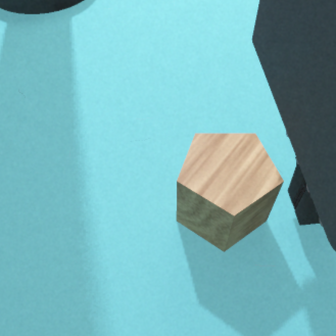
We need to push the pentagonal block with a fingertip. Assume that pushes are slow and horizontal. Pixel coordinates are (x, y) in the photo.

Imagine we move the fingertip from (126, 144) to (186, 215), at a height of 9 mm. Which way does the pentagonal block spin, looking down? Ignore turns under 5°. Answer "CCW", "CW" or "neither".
CCW
